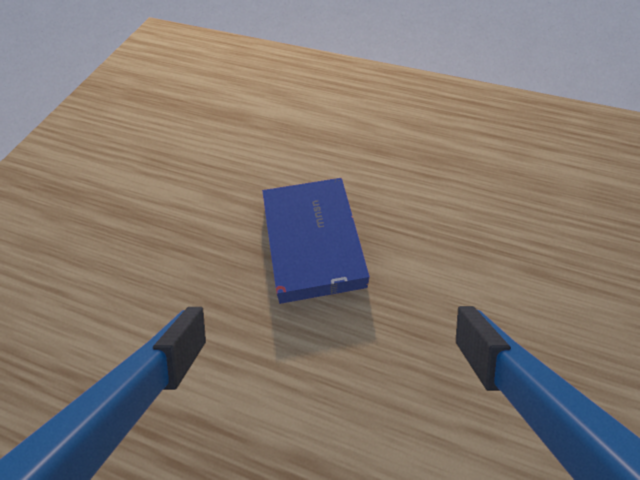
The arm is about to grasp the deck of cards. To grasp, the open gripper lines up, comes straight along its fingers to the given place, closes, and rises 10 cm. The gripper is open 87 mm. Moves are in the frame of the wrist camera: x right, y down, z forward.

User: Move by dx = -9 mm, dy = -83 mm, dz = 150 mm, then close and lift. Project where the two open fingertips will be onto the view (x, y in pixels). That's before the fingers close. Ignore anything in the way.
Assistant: (252, 166) and (372, 165)

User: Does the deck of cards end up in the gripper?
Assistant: No.

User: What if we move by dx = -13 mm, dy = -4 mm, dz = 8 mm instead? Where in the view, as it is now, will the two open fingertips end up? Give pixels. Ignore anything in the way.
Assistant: (177, 309) and (413, 309)

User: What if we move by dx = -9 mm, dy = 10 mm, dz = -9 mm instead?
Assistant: (169, 360) and (437, 361)

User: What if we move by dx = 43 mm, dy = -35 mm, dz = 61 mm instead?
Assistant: (325, 229) and (499, 228)

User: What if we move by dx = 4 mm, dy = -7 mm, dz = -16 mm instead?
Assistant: (202, 314) and (487, 314)
